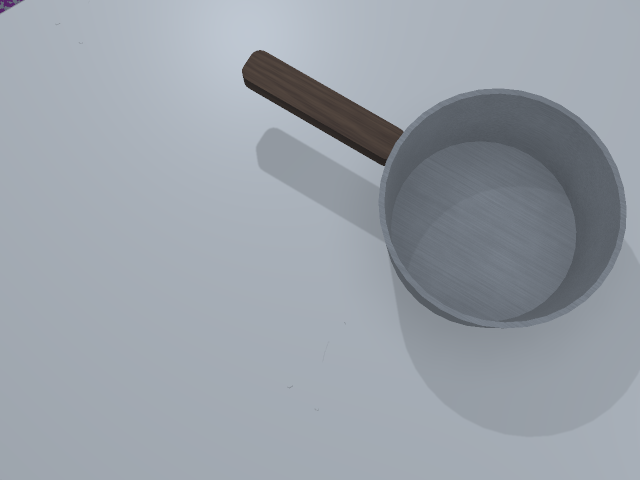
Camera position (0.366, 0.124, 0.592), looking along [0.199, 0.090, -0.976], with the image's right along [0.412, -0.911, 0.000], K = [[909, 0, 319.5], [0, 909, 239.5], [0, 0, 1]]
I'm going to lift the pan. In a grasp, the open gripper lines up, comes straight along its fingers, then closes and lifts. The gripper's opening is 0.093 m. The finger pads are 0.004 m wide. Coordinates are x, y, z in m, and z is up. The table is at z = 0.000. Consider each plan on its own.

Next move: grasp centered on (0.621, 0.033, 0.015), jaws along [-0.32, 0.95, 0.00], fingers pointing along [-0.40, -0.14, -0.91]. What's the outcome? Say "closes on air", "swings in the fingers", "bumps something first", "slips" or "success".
bumps something first

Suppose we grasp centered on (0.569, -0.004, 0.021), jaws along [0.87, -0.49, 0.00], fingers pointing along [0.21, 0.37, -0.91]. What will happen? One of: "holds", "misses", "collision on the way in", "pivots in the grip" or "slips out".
collision on the way in
